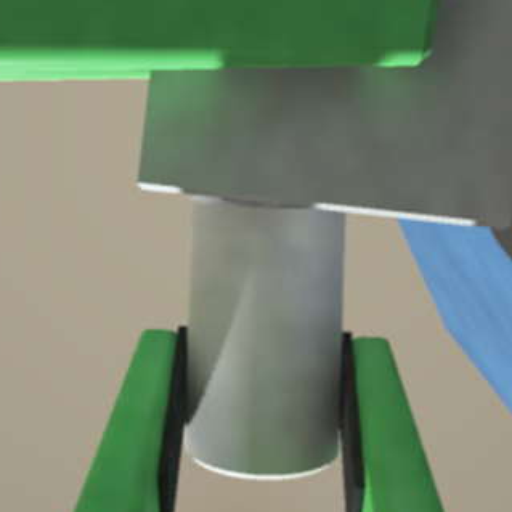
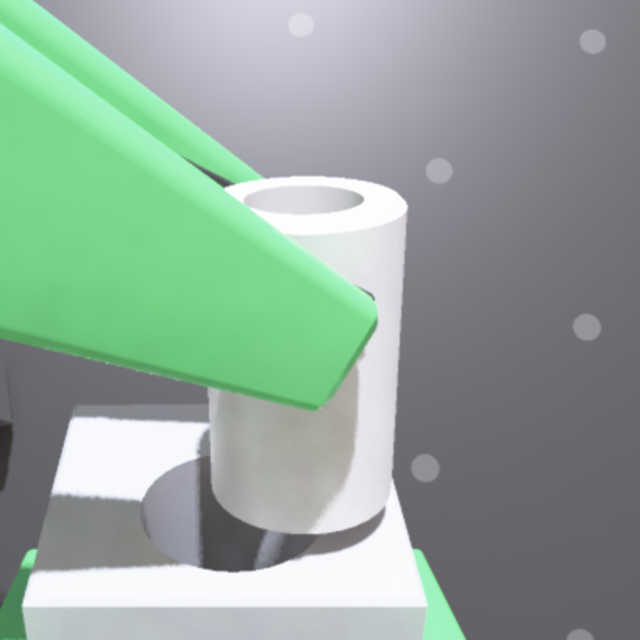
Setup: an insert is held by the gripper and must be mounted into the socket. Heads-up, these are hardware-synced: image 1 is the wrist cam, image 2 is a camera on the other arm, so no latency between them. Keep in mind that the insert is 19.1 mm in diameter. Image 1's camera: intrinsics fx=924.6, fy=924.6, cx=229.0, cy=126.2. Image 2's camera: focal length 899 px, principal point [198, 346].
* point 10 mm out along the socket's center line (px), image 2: [232, 431]
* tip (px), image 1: [268, 200]
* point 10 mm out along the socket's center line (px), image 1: [256, 269]
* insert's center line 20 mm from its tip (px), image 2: [302, 308]
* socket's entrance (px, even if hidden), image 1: [266, 184]

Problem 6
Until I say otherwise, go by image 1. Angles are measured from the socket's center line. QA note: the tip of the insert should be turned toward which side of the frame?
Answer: Right

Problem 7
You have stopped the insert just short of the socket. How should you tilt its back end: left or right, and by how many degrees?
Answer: Left, 5.3°

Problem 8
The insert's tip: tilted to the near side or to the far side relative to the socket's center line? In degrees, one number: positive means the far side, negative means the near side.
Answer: 0.6
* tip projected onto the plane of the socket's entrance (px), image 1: [270, 179]
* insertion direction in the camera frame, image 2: [0.02, 0.88, 0.48]

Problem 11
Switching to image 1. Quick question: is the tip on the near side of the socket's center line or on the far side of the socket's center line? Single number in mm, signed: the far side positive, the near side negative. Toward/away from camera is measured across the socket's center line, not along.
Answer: 7

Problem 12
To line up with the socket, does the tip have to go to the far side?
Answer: no
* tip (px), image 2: [300, 481]
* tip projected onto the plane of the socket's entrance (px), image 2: [299, 501]
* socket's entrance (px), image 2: [232, 507]
